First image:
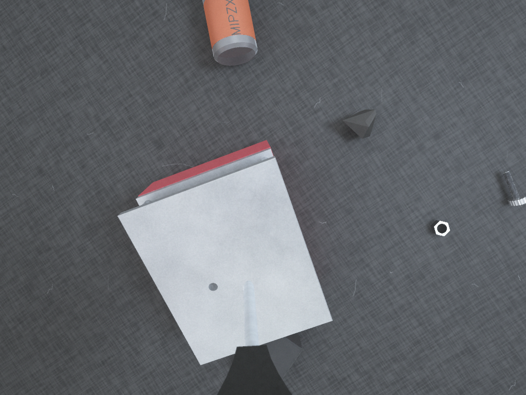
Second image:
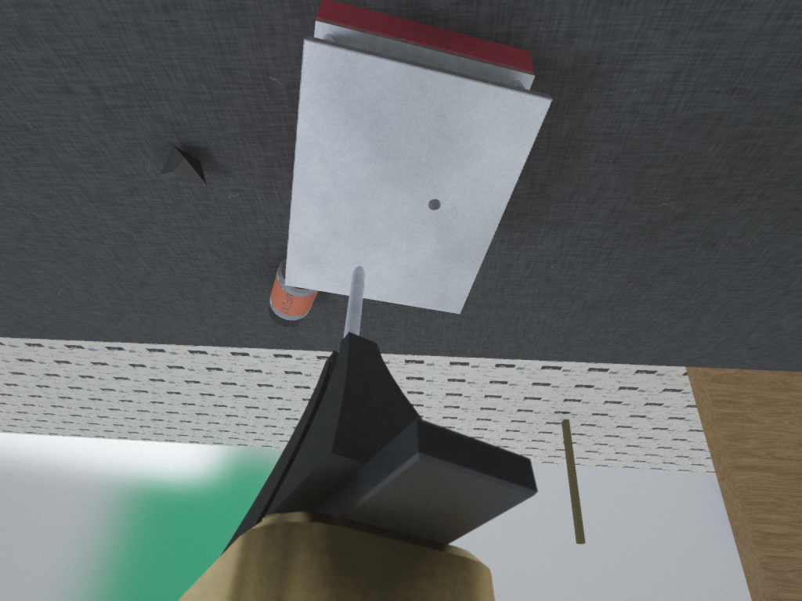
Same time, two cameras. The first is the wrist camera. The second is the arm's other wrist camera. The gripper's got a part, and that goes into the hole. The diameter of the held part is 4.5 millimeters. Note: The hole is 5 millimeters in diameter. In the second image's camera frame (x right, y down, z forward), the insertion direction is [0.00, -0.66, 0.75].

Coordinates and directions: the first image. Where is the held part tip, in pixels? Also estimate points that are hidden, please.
[248, 283]

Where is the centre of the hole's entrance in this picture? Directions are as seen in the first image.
[213, 286]

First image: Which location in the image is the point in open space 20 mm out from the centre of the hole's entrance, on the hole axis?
[209, 311]

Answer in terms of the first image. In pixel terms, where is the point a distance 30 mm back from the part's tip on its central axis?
[251, 337]

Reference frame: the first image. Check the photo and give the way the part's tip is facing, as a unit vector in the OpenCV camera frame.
[-0.08, -0.32, 0.94]

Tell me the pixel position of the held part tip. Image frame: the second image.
[359, 269]

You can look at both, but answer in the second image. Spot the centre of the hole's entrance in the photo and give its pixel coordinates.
[434, 204]

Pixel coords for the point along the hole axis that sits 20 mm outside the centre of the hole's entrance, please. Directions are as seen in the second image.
[437, 233]

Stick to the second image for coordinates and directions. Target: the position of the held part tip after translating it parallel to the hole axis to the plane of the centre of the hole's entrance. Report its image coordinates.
[364, 222]

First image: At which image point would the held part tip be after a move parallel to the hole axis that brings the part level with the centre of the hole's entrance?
[247, 249]

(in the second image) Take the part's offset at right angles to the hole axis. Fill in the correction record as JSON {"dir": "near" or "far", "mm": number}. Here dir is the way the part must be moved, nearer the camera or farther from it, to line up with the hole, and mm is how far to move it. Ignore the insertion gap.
{"dir": "near", "mm": 8.4}

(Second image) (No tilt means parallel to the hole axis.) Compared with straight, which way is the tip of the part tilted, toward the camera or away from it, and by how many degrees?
Away from the camera, 2.0°

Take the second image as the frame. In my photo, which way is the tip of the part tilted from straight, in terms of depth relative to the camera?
Away from the camera
